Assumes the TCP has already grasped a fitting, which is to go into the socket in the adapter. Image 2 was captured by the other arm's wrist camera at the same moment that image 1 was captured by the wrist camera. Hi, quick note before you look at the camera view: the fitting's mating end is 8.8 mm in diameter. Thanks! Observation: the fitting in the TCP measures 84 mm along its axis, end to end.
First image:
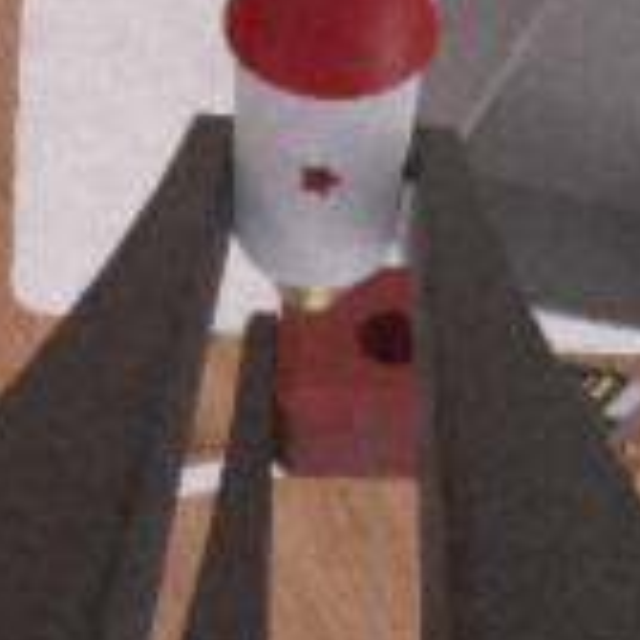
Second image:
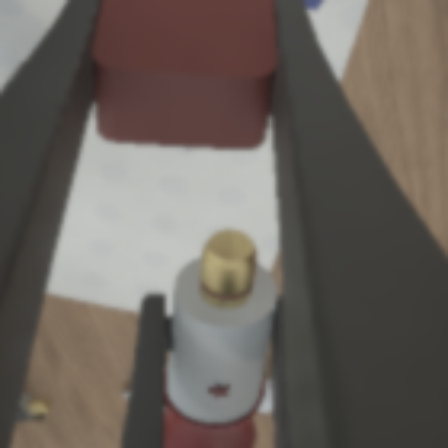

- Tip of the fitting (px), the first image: (310, 284)
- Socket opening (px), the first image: (392, 336)
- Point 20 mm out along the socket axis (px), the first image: (405, 223)
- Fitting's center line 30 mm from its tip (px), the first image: (325, 92)
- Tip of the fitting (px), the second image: (231, 244)
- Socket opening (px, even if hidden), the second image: (168, 105)
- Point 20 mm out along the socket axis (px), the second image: (165, 192)
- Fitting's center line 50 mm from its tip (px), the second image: (209, 418)
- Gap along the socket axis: 20.1 mm
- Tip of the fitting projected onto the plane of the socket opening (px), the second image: (240, 158)
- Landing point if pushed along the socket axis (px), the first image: (304, 397)
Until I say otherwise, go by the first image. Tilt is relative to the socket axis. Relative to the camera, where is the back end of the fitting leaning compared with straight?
Toward the camera
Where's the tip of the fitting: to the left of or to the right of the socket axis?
Left
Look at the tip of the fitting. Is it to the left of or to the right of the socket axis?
Left
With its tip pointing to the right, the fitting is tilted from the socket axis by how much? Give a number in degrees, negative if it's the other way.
-1
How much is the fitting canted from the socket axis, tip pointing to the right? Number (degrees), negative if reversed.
-1
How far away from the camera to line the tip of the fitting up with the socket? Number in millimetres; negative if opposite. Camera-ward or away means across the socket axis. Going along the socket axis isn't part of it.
10.8
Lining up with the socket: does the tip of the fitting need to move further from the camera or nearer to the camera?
Further
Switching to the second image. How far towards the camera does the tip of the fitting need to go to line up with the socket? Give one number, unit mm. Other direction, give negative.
-9.8
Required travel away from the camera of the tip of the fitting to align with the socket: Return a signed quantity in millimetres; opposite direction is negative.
9.8
